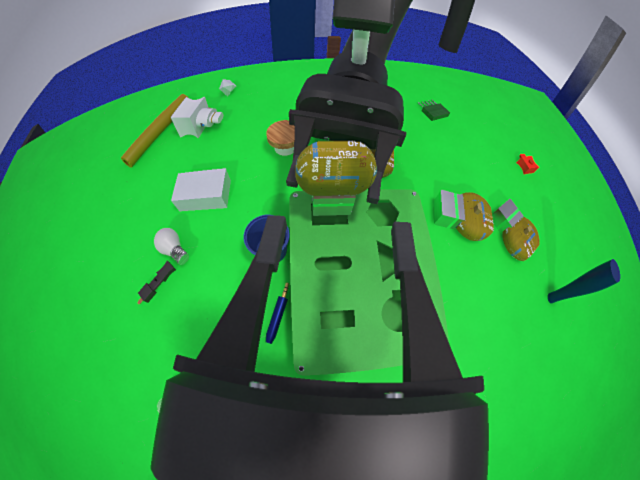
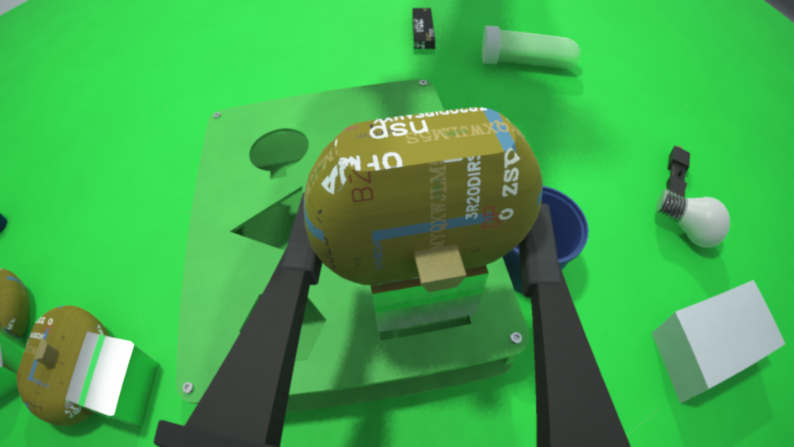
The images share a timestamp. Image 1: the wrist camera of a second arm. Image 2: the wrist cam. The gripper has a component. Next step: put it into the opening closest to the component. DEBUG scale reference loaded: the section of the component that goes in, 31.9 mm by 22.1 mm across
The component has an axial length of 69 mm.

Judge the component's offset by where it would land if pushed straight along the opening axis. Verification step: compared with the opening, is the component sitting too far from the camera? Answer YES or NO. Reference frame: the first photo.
YES
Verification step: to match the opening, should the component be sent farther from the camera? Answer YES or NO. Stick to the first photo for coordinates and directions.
NO
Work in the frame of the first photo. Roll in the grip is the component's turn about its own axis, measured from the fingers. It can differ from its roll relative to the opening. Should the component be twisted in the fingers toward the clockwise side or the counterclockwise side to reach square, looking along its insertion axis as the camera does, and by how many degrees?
the clockwise side, 15 degrees
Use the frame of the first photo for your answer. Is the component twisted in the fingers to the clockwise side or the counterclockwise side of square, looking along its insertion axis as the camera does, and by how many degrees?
the counterclockwise side, 15 degrees
